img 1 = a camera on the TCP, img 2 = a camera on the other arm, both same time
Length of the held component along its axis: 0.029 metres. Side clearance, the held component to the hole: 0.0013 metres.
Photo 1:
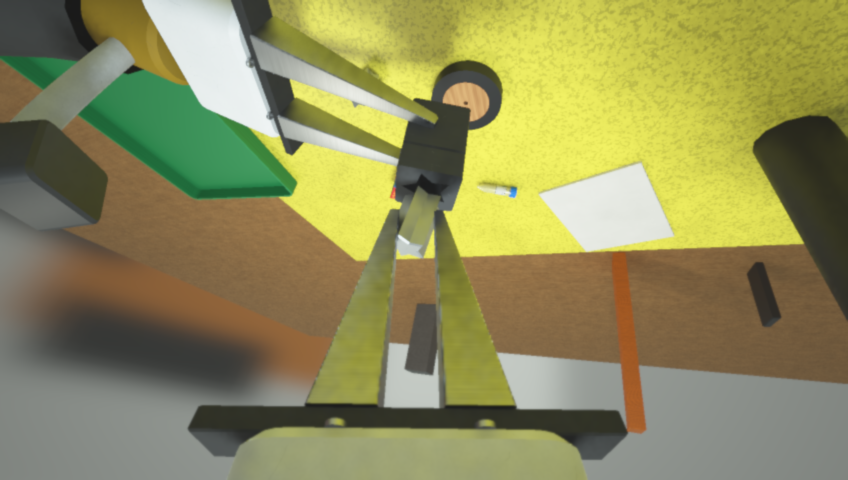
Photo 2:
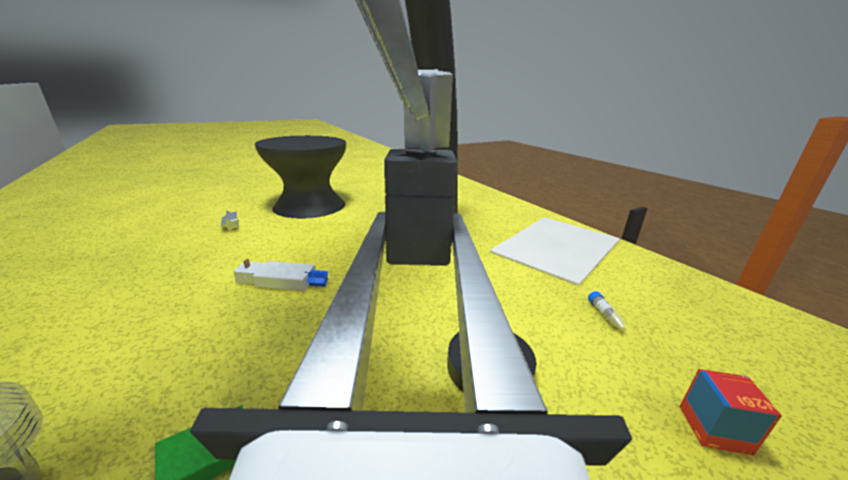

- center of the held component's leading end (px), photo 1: [424, 198]
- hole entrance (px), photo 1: [426, 190]
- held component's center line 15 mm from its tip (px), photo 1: [415, 223]
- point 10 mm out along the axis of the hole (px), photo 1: [423, 207]
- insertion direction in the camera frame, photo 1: [0.15, -0.87, 0.48]
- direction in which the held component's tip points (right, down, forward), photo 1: [0.30, -0.82, 0.49]
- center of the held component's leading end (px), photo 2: [425, 146]
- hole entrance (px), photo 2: [420, 154]
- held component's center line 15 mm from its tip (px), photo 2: [426, 110]
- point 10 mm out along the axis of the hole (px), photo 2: [421, 131]
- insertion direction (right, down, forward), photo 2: [-0.03, 0.92, 0.40]
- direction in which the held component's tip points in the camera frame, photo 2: [-0.01, 0.84, 0.54]
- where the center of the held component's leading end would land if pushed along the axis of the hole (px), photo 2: [425, 155]
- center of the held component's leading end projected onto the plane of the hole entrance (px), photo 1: [426, 192]
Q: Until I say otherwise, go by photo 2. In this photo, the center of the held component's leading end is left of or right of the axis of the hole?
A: right
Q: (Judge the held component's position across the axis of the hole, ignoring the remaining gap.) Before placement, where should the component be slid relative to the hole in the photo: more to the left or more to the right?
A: It should be slid more to the left.
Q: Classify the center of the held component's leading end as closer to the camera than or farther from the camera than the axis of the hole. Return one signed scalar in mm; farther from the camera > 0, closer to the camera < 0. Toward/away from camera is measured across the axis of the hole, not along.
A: 0.0
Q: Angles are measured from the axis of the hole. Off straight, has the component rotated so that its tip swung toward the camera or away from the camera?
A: Away from the camera
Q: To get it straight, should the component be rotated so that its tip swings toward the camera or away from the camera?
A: Toward the camera
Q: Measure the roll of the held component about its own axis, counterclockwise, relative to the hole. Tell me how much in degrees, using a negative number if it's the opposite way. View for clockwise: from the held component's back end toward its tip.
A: 7
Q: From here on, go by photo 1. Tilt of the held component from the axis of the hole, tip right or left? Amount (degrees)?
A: 9° right
